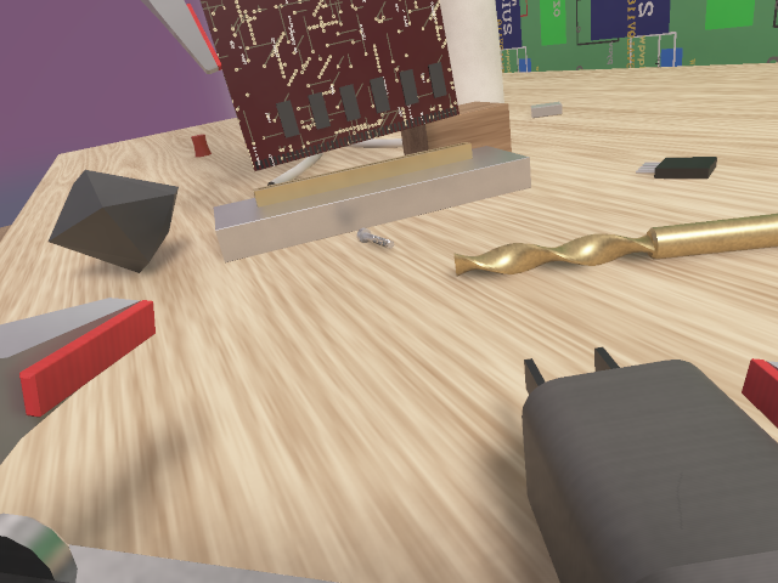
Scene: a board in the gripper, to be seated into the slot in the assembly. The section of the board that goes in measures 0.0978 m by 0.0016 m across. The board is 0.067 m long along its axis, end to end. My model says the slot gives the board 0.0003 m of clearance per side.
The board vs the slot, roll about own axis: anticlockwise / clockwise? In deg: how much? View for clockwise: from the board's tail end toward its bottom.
anticlockwise, 3 deg
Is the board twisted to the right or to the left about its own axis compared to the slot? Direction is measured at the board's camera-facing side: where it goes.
right
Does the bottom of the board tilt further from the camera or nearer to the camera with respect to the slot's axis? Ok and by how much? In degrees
nearer, 3 deg
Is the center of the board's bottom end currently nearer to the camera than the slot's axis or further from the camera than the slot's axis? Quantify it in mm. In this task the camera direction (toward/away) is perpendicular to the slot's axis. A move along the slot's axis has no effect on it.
Unclear from this view: somewhere between 6.0 mm nearer and 6.0 mm further. I'd look again from closer, or from another side.
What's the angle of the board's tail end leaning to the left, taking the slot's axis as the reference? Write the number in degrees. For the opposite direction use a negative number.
+4
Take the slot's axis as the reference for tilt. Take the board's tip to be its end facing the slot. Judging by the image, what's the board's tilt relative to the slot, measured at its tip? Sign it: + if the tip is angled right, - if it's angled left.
4°
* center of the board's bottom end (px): (361, 141)
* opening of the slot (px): (365, 165)
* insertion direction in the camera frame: [0.16, 0.90, 0.41]
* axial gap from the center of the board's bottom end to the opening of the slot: 10.6 mm
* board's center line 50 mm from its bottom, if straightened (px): (339, 18)
